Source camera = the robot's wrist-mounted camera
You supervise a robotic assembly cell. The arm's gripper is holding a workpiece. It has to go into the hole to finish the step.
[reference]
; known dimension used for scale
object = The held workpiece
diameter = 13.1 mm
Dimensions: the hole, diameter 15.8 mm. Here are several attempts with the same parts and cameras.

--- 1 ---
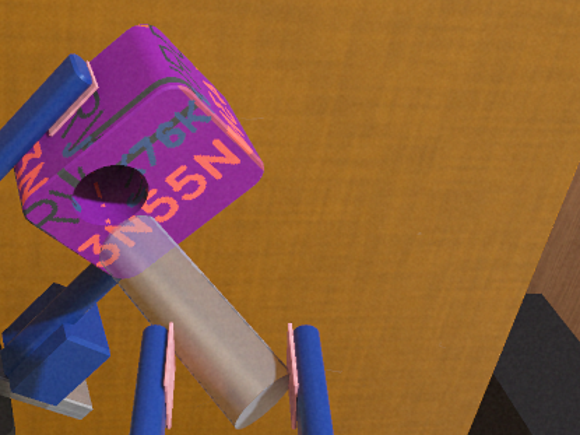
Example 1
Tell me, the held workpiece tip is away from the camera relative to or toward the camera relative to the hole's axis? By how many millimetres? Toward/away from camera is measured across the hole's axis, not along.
0.0 mm

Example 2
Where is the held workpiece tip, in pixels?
[125, 238]

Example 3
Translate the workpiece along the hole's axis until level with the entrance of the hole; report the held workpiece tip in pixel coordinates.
[111, 195]

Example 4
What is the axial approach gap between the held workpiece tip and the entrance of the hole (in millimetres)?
12.8 mm

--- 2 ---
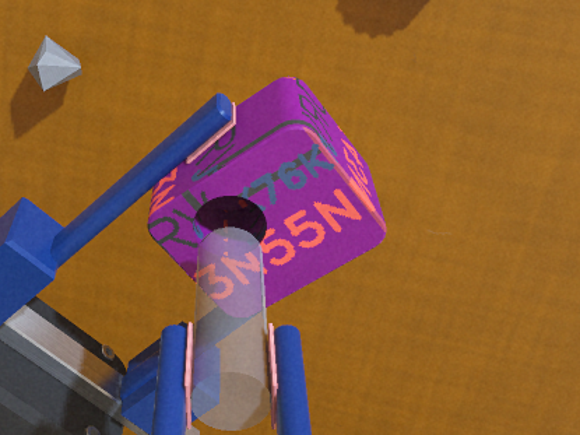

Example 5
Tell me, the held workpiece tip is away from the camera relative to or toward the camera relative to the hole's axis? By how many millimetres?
0.0 mm

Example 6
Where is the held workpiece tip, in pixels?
[229, 251]

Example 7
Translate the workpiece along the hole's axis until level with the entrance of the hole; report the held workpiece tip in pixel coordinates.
[229, 226]

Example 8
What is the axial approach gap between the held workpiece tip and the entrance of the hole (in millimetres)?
8.6 mm

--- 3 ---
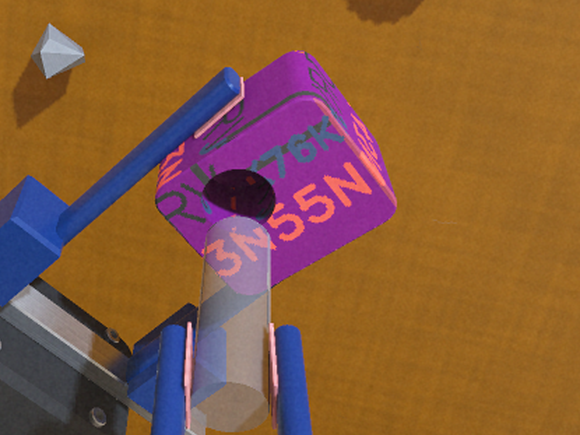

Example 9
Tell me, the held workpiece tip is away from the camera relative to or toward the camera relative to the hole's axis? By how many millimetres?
away, 2.6 mm

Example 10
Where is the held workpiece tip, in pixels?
[238, 238]

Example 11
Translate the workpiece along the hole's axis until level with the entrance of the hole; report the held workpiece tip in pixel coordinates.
[237, 211]

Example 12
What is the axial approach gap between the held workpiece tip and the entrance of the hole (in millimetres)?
9.8 mm

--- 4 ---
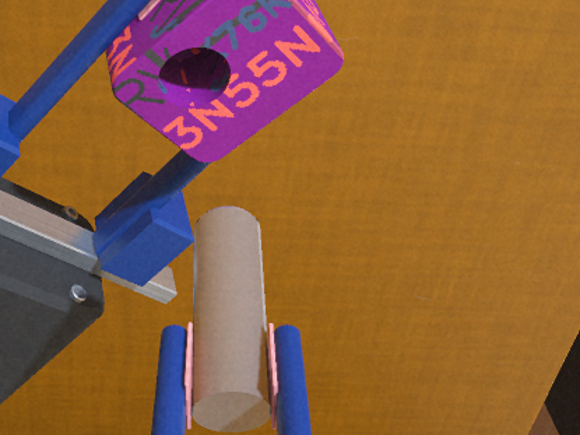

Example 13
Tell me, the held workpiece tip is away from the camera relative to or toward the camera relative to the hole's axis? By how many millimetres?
away, 14.5 mm

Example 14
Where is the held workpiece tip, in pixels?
[227, 226]

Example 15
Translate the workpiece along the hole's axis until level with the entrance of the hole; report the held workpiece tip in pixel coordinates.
[199, 129]

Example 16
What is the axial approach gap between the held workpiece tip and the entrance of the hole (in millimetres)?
30.1 mm

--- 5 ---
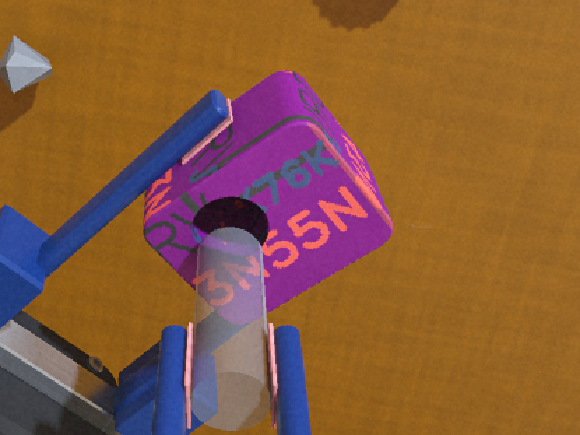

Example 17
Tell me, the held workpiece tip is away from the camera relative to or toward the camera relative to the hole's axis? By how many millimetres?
away, 4.4 mm

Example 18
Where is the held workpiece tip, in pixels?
[229, 251]

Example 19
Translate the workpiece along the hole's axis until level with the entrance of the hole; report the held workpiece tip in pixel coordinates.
[229, 247]

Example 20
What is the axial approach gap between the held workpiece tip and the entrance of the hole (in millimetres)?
1.2 mm

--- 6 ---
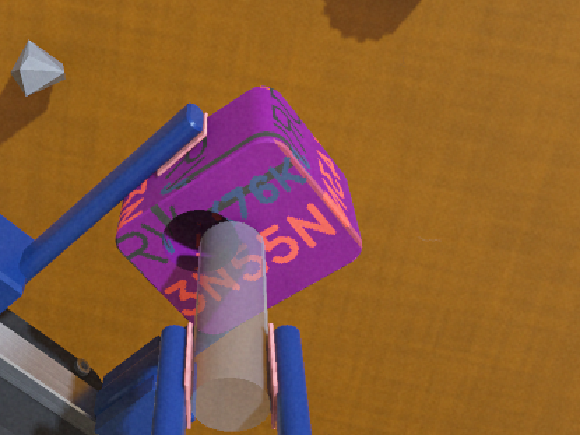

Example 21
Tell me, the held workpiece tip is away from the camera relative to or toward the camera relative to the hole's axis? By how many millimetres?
toward, 1.2 mm

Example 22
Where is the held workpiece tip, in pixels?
[232, 244]

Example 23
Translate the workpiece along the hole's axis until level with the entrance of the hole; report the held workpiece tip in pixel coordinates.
[232, 237]

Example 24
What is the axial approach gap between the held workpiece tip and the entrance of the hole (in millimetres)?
2.3 mm

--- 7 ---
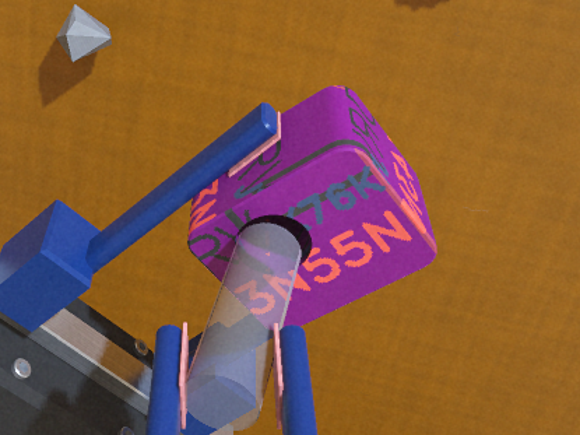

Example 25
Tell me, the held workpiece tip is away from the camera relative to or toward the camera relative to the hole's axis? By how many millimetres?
toward, 1.6 mm

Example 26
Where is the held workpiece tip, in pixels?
[269, 246]

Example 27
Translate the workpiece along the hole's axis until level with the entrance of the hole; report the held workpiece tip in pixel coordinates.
[269, 239]

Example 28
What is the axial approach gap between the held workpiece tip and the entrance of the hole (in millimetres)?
2.3 mm

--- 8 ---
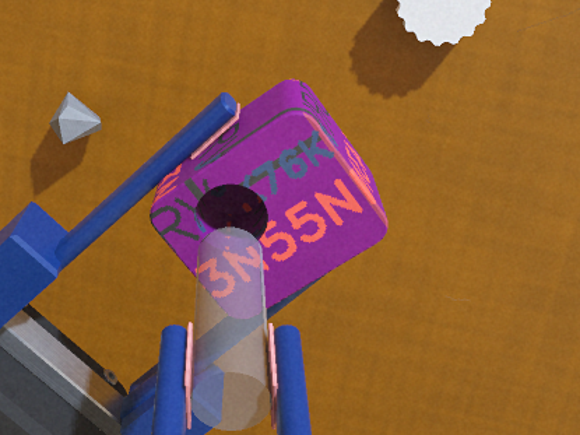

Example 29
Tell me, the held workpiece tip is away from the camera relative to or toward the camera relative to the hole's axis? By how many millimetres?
away, 2.5 mm

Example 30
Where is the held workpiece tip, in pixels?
[229, 251]

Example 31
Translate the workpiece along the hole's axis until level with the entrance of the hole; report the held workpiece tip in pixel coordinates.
[231, 228]

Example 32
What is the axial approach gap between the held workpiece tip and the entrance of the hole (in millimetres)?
10.3 mm
